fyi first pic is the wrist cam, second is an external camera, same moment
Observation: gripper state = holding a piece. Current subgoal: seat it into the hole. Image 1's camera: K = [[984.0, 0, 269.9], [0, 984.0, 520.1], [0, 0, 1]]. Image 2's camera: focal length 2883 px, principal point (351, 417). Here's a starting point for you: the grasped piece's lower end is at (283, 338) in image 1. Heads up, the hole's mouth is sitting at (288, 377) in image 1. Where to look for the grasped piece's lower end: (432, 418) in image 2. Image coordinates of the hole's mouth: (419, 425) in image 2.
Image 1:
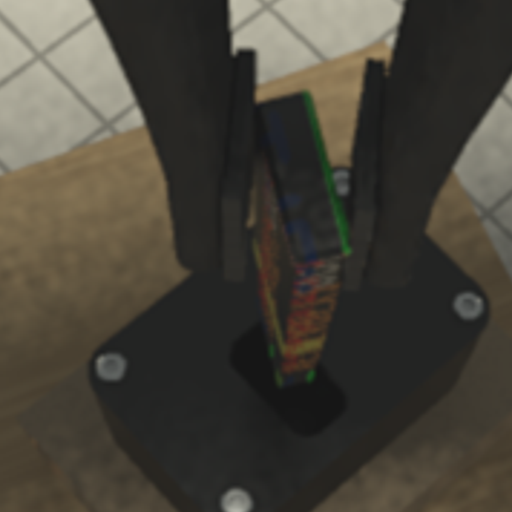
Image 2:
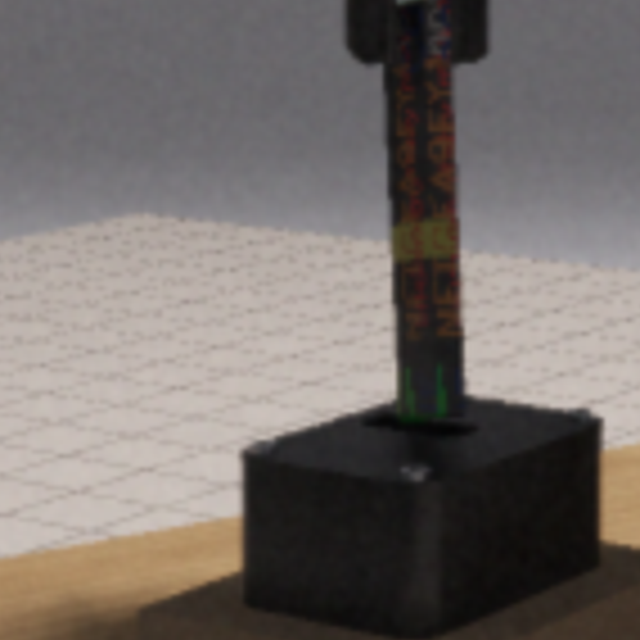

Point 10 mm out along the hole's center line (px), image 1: (289, 356)
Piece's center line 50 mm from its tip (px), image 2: (421, 169)
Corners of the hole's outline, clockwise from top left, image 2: (354, 423), (389, 412), (485, 427), (452, 439)
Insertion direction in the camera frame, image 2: [0.00, 0.97, 0.22]
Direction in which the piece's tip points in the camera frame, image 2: [0.04, 1.00, 0.00]
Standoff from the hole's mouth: 2.9 mm
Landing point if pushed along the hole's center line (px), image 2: (432, 432)
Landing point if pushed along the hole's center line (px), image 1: (283, 344)
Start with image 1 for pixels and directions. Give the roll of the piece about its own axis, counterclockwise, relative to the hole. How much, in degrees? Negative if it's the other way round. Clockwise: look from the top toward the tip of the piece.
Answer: -27
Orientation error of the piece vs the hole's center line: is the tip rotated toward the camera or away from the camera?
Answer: Away
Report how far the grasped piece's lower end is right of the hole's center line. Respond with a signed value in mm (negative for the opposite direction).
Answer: -1.4
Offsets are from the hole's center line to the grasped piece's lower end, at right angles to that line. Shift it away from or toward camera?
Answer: Toward
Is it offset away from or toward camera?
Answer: Away
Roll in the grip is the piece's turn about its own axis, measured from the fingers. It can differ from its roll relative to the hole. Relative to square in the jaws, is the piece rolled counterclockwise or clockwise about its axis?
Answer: Counterclockwise
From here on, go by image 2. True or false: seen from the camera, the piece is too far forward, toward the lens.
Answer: True
